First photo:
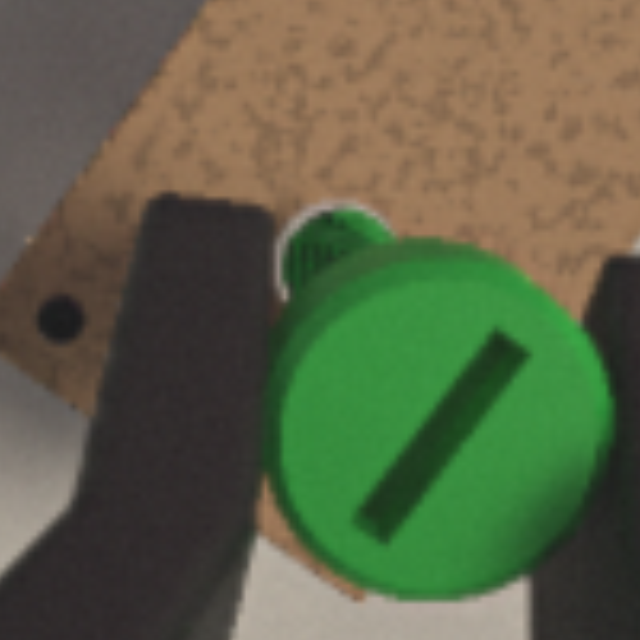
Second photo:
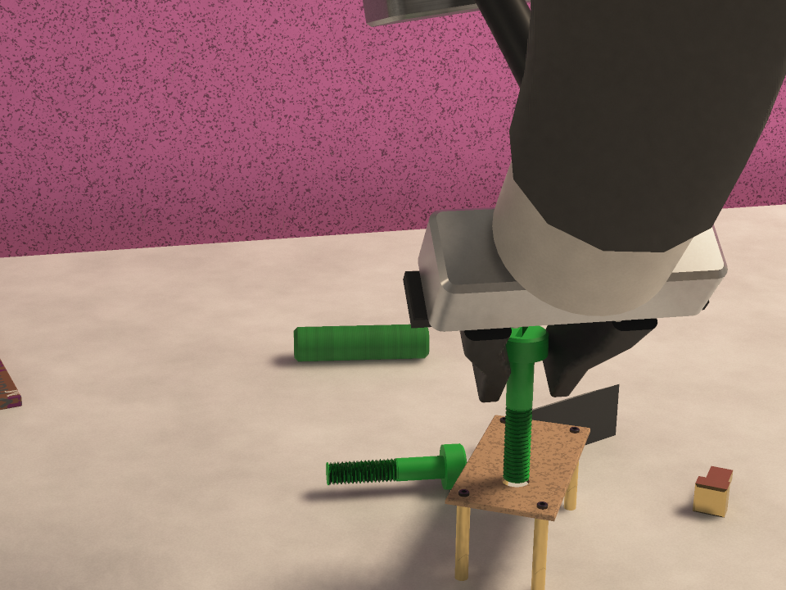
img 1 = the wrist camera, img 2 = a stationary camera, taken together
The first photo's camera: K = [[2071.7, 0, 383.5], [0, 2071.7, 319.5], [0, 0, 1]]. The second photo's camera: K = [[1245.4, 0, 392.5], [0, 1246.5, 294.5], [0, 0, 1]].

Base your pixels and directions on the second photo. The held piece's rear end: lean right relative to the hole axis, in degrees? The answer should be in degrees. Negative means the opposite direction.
0
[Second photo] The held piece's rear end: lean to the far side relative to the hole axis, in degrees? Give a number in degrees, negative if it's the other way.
+1
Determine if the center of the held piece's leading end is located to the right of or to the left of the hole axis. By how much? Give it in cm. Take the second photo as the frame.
0.0 cm
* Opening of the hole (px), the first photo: (337, 264)
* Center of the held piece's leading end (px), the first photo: (341, 267)
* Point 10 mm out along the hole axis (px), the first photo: (349, 285)
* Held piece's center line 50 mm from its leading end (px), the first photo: (420, 404)
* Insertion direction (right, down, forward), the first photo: [-0.11, -0.19, 0.98]
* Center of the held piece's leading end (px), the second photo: (516, 477)
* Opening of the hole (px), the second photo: (515, 480)
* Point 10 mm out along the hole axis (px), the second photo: (516, 456)
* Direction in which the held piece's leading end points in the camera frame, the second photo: [-0.01, 0.95, 0.32]
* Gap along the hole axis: 0.1 cm
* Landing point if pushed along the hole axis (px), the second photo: (515, 480)
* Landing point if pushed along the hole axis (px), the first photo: (340, 265)
